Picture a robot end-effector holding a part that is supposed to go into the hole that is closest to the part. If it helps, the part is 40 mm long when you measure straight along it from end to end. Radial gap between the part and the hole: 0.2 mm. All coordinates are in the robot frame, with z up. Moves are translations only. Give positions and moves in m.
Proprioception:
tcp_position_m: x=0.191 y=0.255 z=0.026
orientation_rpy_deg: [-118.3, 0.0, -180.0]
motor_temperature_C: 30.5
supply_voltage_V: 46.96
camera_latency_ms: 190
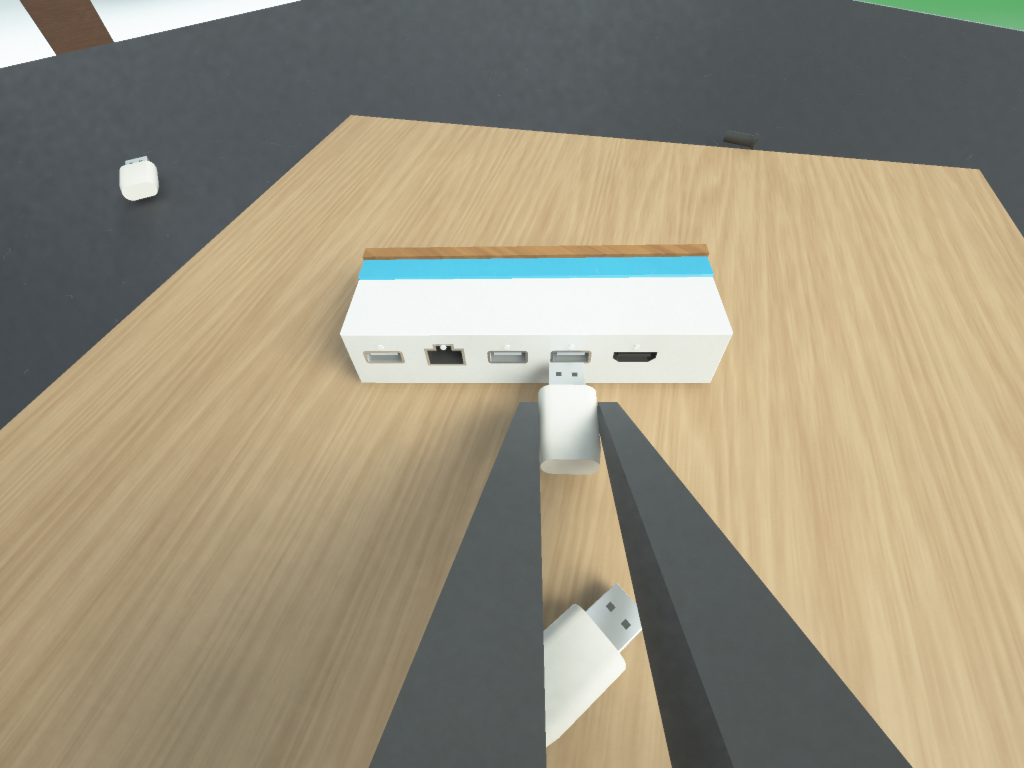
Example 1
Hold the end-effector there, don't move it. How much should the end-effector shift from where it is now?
x=0.000 y=0.000 z=0.000
